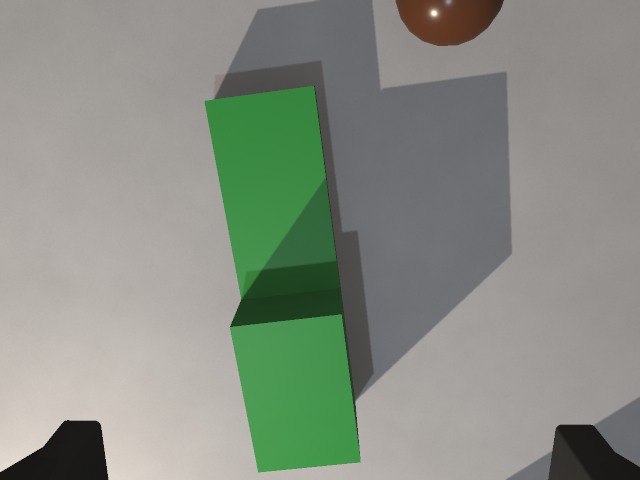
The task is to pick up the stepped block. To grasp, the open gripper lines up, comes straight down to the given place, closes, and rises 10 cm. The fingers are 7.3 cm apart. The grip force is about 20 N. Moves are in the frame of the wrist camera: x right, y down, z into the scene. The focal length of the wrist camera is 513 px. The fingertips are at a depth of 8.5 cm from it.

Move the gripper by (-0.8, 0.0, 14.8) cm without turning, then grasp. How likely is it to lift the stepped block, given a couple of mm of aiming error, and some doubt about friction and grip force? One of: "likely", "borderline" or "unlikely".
likely
